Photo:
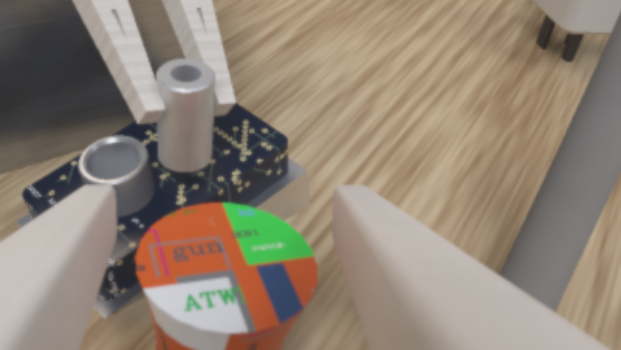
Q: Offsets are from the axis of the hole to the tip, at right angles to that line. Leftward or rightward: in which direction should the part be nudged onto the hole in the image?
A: Leftward

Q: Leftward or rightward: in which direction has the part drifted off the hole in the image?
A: Rightward

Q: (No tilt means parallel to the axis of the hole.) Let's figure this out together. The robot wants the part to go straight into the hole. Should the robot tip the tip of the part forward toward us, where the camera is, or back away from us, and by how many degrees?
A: Back away from us, 2.7 degrees.

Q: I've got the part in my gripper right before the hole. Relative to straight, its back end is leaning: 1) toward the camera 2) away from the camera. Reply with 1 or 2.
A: 2

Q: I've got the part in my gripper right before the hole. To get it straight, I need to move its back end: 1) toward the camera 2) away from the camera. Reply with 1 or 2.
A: 1

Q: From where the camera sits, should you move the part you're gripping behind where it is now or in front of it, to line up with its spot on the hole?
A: Behind

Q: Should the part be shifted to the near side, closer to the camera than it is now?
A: No

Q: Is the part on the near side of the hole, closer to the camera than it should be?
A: Yes

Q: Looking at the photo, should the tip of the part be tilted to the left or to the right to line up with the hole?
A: To the right.

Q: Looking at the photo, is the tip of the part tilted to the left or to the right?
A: To the left.

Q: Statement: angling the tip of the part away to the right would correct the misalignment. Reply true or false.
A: true
